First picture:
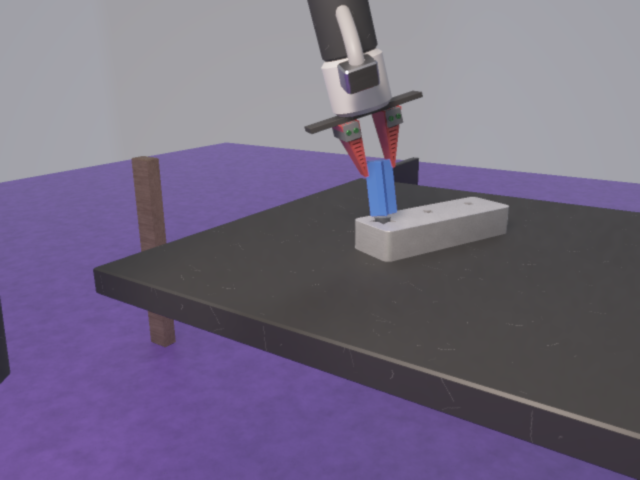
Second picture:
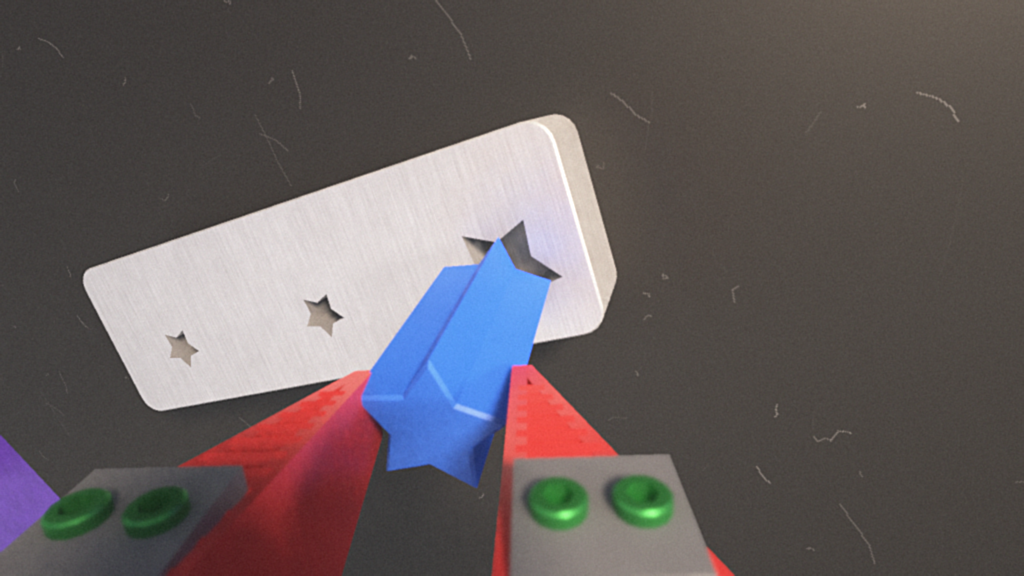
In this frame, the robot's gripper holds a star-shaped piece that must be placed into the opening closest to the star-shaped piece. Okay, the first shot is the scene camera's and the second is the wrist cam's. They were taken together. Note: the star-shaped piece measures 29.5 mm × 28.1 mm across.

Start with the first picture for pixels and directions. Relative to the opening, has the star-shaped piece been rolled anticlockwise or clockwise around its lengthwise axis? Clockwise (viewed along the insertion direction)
Anticlockwise
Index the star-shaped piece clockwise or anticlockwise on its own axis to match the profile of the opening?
Clockwise
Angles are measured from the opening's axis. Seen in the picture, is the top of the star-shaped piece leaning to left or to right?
left
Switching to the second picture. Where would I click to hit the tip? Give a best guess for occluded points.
(496, 288)
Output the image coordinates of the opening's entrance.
(506, 271)
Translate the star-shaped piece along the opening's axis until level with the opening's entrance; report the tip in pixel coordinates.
(503, 281)
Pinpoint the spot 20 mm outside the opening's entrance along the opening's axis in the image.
(482, 296)
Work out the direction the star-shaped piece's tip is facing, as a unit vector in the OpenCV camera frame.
[0.19, -0.43, 0.88]
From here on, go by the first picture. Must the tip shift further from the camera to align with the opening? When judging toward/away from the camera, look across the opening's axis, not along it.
No
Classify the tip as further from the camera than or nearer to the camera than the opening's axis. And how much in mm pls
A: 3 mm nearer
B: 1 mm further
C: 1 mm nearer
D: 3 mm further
D
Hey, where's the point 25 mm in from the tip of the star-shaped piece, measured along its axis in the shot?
(380, 191)
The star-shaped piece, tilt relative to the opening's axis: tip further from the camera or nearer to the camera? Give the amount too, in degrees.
4 deg nearer
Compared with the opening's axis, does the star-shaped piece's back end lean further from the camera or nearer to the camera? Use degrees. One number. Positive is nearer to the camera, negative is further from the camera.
-4
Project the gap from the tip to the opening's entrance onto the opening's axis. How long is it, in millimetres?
6 mm
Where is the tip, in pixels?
(382, 214)
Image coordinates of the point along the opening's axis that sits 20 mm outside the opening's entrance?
(383, 202)
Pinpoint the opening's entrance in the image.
(382, 220)
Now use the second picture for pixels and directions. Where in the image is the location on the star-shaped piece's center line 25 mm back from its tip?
(474, 335)
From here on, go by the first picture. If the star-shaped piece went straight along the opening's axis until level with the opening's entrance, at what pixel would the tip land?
(382, 219)
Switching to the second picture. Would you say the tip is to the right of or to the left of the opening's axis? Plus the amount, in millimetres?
1 mm left
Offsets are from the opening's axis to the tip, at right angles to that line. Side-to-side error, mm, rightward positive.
-1 mm
